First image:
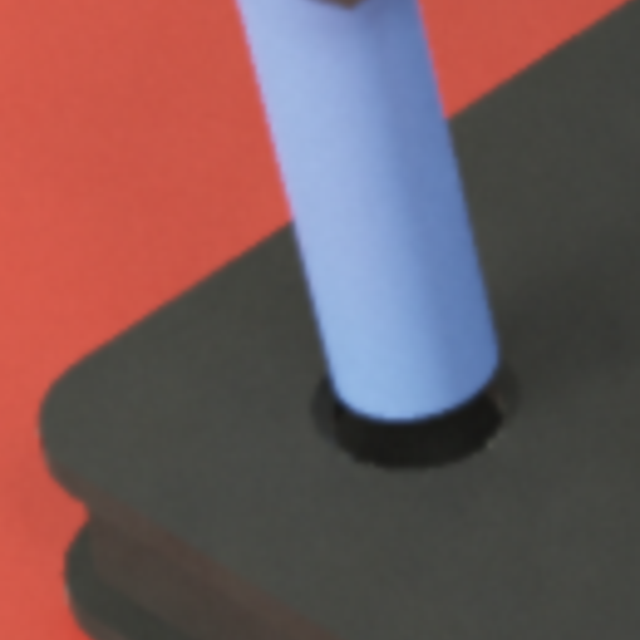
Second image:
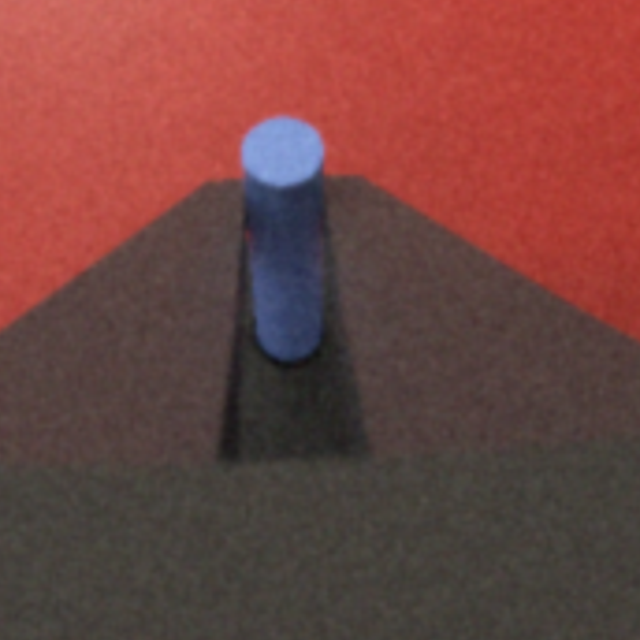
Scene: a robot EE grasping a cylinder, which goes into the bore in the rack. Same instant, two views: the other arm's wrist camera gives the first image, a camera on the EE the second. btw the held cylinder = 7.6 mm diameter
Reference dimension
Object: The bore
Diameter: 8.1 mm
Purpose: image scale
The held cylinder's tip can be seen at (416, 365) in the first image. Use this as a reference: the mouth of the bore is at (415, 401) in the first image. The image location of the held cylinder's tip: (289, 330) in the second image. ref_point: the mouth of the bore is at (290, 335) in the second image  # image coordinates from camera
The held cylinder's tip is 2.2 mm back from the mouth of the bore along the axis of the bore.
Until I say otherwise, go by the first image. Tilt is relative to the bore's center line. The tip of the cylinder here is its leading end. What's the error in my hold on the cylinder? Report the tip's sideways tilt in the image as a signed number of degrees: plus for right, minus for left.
6°
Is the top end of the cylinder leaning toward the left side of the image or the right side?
Left side
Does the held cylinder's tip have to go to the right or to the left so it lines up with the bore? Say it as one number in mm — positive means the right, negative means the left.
-0.2
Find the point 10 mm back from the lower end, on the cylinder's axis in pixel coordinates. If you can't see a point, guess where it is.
(375, 194)
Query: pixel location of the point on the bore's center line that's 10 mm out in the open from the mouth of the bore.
(397, 233)
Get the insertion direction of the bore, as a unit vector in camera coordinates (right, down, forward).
[0.00, 0.76, 0.65]
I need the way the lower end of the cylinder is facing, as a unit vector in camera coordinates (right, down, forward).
[0.11, 0.76, 0.64]
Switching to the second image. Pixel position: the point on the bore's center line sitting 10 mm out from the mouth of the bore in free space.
(285, 304)
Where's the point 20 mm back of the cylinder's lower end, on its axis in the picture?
(286, 247)
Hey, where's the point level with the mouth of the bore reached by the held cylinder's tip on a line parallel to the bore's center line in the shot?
(290, 336)
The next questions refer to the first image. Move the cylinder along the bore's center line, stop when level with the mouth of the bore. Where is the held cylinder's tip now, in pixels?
(420, 400)
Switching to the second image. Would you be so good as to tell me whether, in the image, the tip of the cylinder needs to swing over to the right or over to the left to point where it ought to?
It needs to swing 3° over to the right.
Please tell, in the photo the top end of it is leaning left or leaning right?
right
